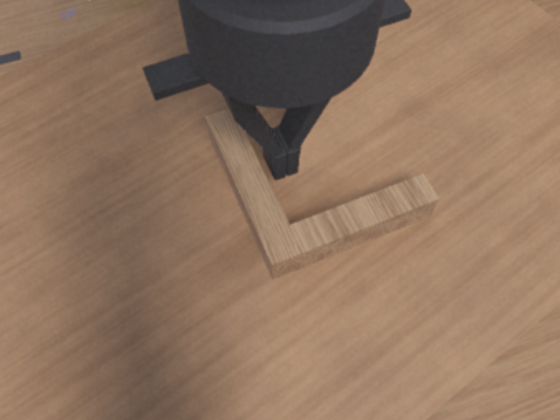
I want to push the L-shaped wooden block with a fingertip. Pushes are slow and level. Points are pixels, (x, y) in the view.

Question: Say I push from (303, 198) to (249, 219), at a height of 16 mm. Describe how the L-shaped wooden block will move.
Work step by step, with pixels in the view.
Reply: In the view, it goes mostly left.
The center of mass is at (300, 203).
The push's line passes through the center of mass.
Pushing left, through the center of mass, slides it with almost no turn.
Answer: It slides along with almost no turn.
